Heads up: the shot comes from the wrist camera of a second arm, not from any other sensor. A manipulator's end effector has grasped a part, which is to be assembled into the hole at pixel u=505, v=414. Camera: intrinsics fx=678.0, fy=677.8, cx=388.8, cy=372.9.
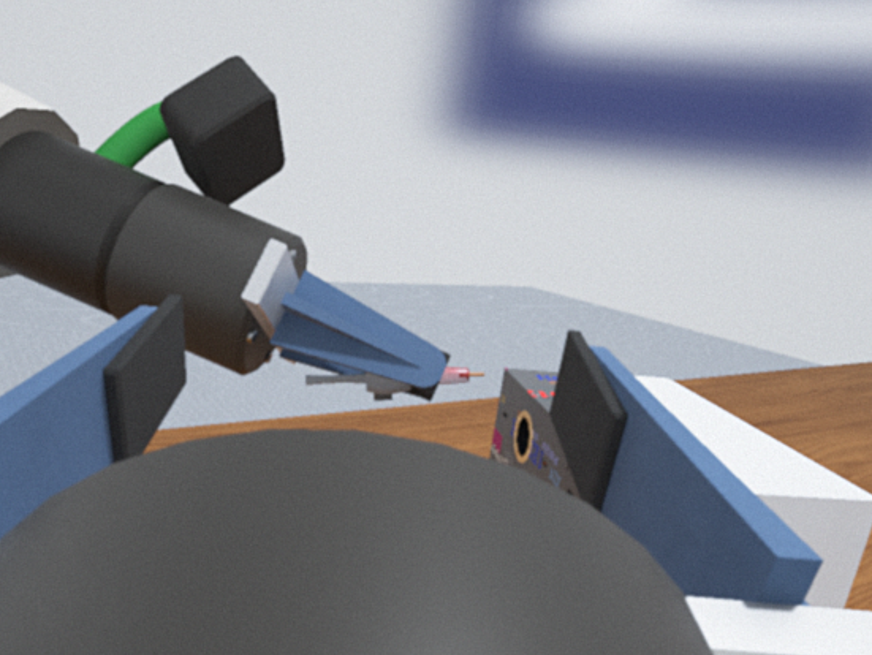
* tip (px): (483, 374)
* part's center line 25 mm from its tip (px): (416, 376)
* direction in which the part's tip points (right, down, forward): [1.00, -0.03, 0.06]
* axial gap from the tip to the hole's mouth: 11.3 mm
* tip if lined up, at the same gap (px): (476, 412)
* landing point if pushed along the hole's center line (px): (512, 376)
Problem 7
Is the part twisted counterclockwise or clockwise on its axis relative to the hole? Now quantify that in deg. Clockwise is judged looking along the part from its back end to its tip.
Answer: Can't tell exactly from this view: probably between 13 deg clockwise and 49 deg counterclockwise. I'd look again from closer, or from another side.
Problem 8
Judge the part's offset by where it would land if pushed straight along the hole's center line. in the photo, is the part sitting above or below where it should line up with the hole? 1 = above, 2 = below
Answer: 1
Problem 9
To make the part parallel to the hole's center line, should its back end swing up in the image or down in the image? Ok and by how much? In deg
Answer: 6 deg up
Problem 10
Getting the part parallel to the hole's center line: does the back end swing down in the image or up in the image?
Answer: up
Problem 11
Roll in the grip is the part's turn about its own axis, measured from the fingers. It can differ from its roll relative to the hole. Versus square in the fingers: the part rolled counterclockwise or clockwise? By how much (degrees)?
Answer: Hard to tell from this view: probably between 48 deg clockwise and 14 deg counterclockwise. A closer look or another angle would help.
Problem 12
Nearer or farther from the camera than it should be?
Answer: nearer
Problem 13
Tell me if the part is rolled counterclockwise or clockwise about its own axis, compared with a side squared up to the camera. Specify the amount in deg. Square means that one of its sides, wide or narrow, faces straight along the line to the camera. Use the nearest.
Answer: Can't tell exactly from this view: somewhere between 45 deg clockwise and 17 deg counterclockwise. I'd look again from closer, or from another side.
